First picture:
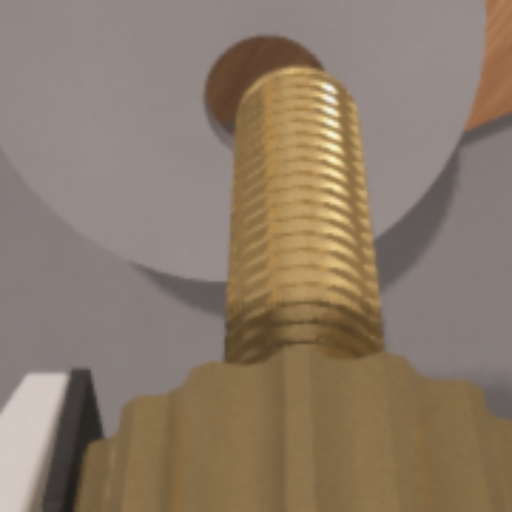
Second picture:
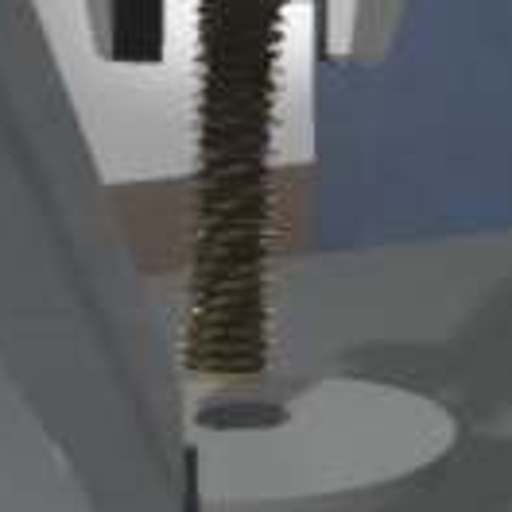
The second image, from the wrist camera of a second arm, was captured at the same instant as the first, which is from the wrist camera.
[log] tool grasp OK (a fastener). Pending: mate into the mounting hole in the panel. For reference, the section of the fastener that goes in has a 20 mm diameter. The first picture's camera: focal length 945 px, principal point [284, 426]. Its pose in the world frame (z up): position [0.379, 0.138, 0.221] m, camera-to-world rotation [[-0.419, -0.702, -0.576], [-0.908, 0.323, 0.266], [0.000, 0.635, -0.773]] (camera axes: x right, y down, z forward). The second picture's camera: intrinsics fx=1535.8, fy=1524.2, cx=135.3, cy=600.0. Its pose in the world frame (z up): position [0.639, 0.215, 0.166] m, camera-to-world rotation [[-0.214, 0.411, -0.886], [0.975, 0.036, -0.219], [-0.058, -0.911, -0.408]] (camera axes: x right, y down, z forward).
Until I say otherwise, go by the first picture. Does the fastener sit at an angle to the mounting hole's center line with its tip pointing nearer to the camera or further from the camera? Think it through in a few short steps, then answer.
If it were straight, the fastener would be seen about 22° from end-on
It's seen about 30° from end-on
Its tail end leans 30 - 22 = 8° further from the camera, so its tip points nearer to the camera
So: nearer

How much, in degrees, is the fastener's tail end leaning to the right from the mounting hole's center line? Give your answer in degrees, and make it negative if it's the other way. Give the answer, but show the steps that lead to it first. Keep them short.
Tip at [297, 122]
50 mm back along its center line: [304, 340]
If it were straight, that would be at [301, 288]
The difference has a component of 4.0 px to the right
At about 8.37 px/mm, that's 4.0 / 8.37 = 0.5 mm
Its tail end leans asin(0.5 / 50) = 1° that way, so its tip points to the left
So: 1
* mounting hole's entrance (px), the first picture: [267, 101]
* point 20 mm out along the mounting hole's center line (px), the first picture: [266, 151]
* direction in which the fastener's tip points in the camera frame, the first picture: [-0.01, -0.75, 0.67]
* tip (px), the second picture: [224, 374]
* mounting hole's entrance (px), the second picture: [243, 416]
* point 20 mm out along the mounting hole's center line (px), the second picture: [240, 324]
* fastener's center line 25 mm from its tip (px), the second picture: [229, 255]
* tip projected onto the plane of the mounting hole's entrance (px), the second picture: [225, 413]
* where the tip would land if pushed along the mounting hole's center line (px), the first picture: [296, 102]

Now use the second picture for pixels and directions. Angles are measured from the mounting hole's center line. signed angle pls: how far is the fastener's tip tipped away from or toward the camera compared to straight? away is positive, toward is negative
-8°

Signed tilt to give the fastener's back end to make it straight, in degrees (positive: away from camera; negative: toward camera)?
-8°
